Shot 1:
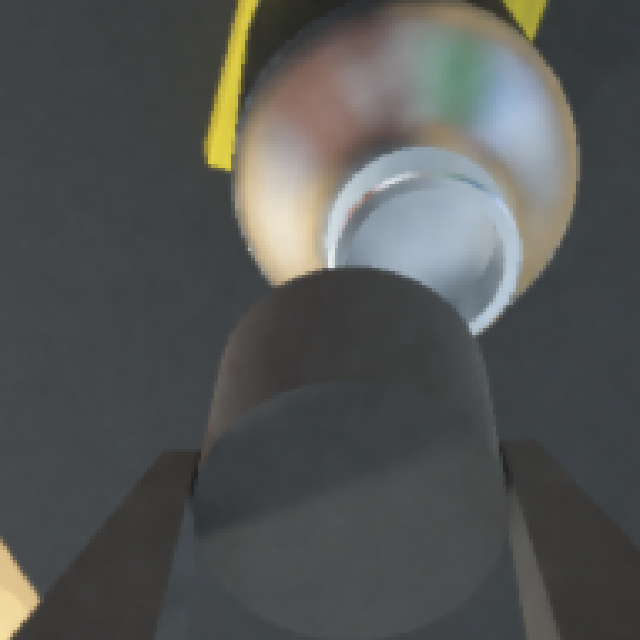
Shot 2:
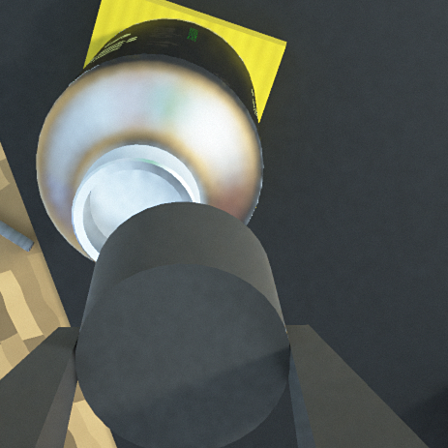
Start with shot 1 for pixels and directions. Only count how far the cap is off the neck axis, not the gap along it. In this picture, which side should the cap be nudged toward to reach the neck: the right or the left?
It should be nudged toward the right.

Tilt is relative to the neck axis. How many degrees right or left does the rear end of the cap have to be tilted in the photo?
3° right.

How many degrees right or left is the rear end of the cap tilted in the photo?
3° left.
